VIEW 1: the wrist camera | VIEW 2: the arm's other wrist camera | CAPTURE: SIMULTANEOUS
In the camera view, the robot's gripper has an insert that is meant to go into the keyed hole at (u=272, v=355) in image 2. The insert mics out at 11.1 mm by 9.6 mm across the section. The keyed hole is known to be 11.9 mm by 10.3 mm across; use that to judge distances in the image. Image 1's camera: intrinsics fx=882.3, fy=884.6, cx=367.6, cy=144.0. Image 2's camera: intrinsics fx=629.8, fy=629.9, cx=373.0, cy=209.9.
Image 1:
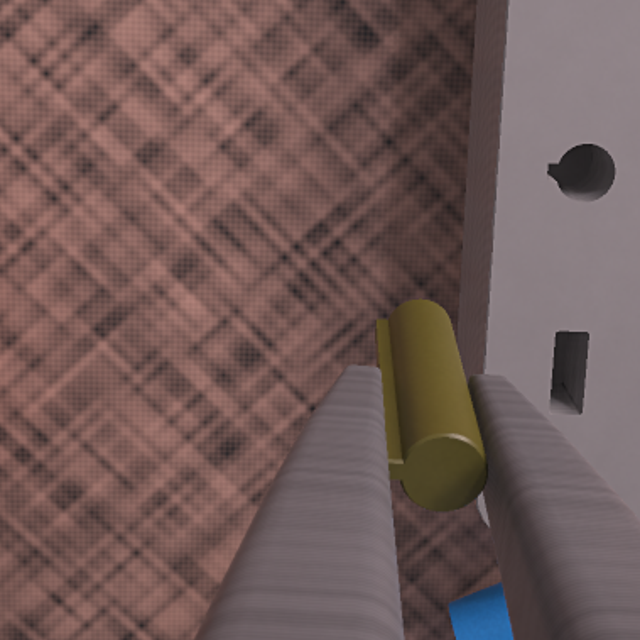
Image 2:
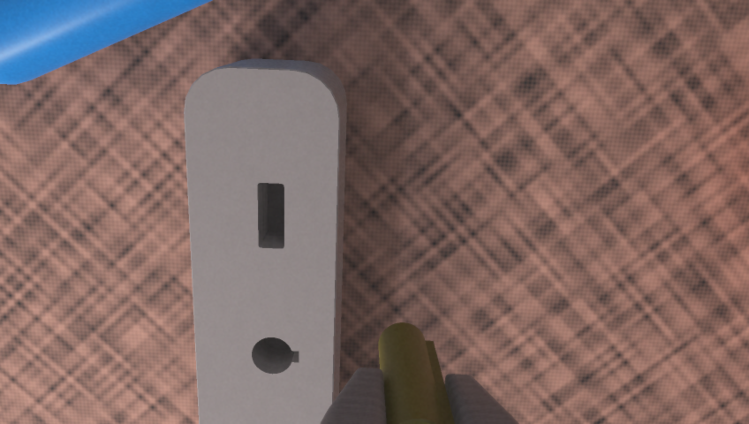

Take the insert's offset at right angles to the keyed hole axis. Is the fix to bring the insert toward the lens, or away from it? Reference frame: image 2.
Away from the lens, 22 mm.

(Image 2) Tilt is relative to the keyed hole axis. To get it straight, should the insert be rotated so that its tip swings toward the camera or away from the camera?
Toward the camera

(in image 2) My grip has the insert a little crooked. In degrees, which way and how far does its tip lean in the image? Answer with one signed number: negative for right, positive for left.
2°

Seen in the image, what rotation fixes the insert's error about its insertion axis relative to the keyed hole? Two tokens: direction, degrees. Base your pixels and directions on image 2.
anticlockwise 3

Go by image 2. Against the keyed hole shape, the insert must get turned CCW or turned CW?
CCW

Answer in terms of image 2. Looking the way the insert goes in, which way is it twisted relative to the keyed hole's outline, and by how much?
Clockwise, 3°

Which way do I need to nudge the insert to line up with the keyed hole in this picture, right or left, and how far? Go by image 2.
Left, 28 mm

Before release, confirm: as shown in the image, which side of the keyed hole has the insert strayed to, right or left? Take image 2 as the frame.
Right

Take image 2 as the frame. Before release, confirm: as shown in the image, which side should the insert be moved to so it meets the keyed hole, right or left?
Left
